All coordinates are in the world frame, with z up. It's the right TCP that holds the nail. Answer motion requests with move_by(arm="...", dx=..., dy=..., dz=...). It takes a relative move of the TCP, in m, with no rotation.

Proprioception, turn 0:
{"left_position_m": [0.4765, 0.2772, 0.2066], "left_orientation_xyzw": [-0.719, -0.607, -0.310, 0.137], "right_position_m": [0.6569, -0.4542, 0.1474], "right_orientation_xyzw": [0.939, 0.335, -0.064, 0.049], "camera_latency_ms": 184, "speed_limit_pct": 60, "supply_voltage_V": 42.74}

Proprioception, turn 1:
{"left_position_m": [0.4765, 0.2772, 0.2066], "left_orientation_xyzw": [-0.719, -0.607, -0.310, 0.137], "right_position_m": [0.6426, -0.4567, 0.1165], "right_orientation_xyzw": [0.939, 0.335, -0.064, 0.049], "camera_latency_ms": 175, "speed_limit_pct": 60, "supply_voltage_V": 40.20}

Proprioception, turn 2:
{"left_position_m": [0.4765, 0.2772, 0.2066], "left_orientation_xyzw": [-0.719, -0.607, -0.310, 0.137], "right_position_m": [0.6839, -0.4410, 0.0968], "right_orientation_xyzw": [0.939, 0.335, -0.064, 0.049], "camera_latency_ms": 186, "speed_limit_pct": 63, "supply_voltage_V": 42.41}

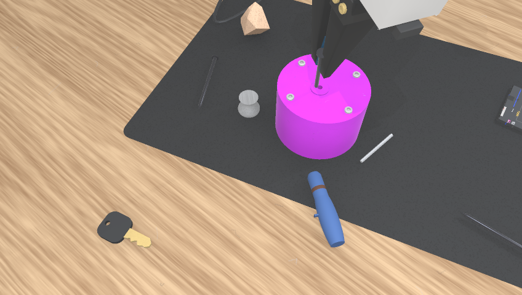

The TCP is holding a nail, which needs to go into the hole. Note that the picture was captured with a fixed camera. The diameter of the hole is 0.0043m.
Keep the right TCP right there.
move_by(arm="right", dx=0.0000, dy=0.0000, dz=0.0000)

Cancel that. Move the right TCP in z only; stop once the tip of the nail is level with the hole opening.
move_by(arm="right", dx=0.0000, dy=0.0000, dz=-0.0010)

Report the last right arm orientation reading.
[0.939, 0.335, -0.064, 0.049]
